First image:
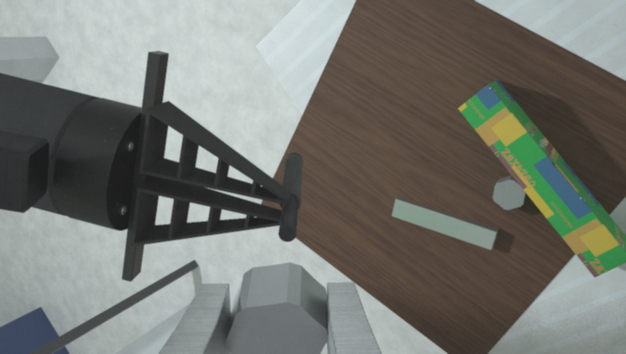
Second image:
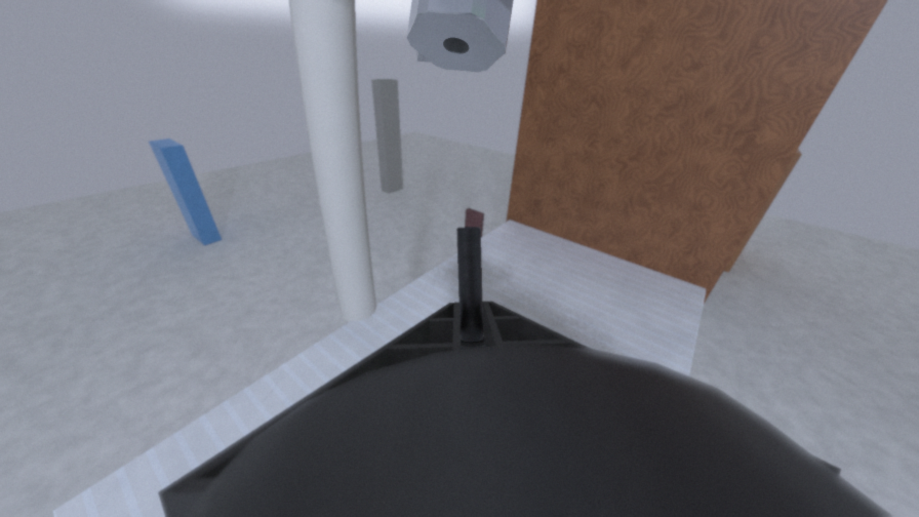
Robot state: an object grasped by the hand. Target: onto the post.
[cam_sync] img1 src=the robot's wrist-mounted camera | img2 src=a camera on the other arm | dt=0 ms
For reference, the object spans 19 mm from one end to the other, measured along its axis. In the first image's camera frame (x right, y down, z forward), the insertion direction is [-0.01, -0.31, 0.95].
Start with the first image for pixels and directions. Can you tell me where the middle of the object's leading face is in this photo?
[280, 298]
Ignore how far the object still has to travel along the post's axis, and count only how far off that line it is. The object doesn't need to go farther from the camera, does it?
Yes, it does.
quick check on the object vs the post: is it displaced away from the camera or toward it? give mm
toward the camera, 2 mm
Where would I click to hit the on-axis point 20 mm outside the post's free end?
[285, 254]
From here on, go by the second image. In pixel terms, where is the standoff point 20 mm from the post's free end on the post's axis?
[466, 167]
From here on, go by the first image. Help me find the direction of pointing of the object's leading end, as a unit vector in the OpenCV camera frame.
[0.00, -0.48, 0.88]
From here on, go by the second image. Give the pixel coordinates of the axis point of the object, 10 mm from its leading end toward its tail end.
[460, 14]
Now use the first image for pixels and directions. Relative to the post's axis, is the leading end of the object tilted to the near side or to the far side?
near side
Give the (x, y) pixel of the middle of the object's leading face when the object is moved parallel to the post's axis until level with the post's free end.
[287, 229]
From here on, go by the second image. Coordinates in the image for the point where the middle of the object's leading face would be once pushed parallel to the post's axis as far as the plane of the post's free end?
[461, 227]
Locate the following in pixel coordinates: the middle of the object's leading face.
[456, 46]
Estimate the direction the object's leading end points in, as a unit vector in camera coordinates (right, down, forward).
[-0.15, 0.99, 0.05]
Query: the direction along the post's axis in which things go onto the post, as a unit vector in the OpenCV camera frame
[0.03, 1.00, 0.08]
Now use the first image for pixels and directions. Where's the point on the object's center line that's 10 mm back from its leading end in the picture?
[278, 319]
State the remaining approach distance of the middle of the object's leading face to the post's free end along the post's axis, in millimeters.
58 mm
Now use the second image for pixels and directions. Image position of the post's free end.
[468, 226]
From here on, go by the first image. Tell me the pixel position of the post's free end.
[287, 234]
